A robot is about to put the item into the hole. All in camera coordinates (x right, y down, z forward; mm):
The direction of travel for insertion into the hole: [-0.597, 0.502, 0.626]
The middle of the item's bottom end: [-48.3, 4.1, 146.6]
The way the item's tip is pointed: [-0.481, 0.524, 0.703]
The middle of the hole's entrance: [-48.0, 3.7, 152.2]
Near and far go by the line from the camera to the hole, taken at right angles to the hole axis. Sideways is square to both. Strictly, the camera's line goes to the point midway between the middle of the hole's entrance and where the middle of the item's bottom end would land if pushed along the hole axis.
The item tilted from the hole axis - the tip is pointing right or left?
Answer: Right
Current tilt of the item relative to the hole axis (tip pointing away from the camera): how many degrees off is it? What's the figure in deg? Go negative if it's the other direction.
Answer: 4
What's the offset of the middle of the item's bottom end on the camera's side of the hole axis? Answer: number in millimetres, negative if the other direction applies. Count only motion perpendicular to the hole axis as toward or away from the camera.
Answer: 4.6
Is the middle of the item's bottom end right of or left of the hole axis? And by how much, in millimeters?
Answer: Left, 1.2 mm
